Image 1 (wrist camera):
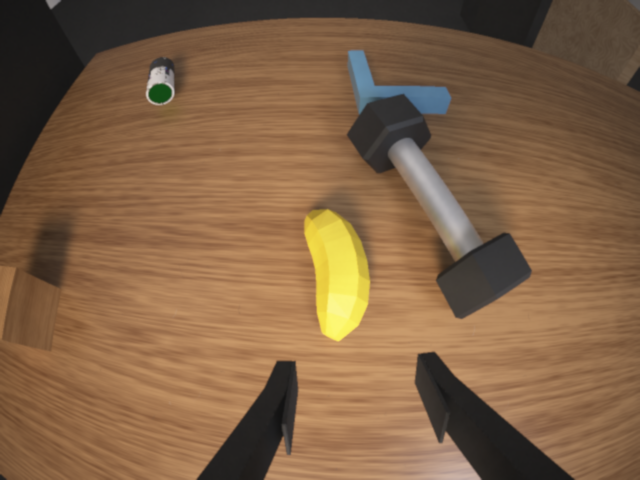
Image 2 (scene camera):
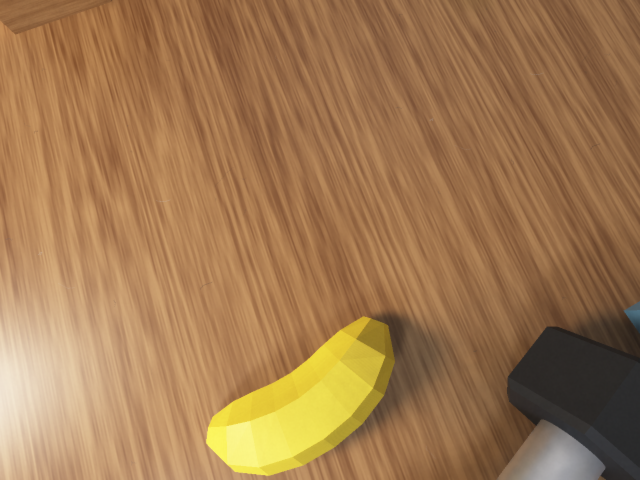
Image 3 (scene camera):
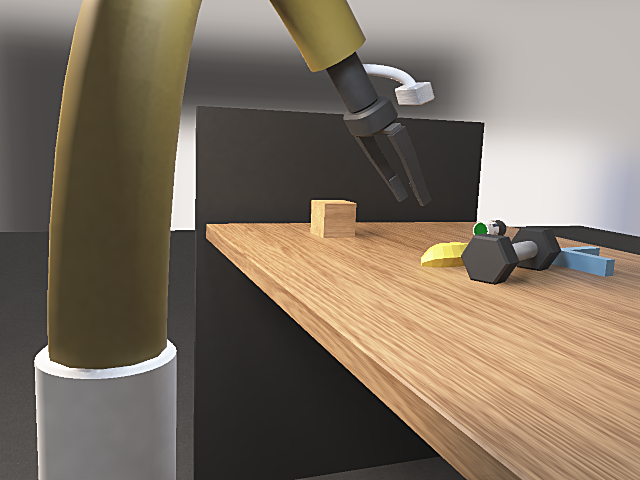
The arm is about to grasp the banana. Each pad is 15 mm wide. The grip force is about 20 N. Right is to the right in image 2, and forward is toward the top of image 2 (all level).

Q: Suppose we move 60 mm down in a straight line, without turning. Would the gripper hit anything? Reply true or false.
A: false
